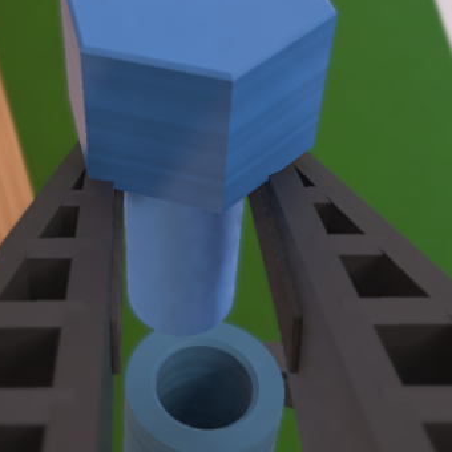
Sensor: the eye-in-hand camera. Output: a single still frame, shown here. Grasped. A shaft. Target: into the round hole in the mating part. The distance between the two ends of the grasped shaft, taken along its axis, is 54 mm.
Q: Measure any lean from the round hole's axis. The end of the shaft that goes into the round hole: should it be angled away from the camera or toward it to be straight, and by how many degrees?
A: Toward the camera, 5.0°

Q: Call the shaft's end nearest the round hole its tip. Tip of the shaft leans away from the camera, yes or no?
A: Yes

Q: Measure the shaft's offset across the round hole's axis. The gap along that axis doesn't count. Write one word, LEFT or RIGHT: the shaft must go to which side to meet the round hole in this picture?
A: RIGHT

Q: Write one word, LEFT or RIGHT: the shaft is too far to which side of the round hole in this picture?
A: LEFT

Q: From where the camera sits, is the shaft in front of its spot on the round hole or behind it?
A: behind
